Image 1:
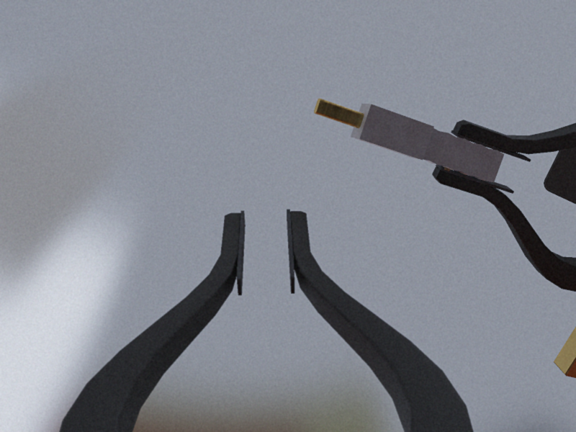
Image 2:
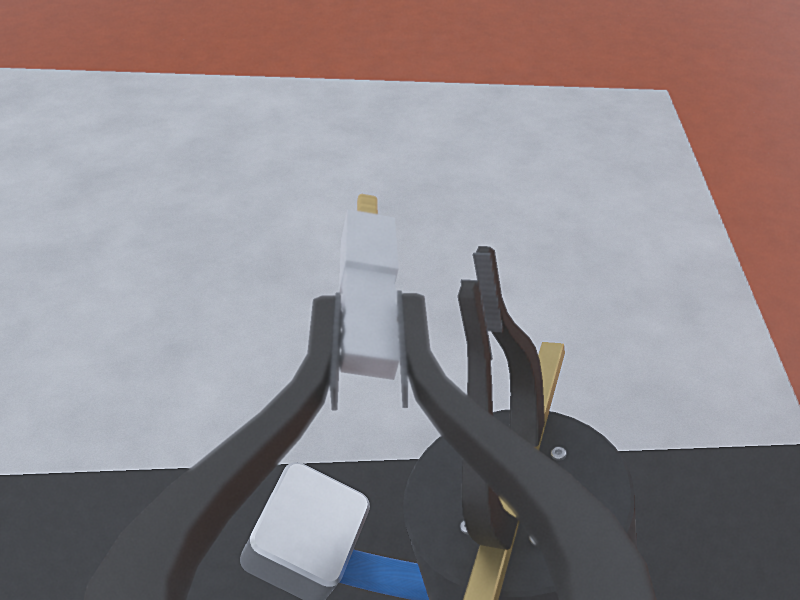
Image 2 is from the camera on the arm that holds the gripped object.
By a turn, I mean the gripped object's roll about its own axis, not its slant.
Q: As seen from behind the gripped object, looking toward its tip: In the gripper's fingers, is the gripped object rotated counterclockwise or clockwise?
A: clockwise
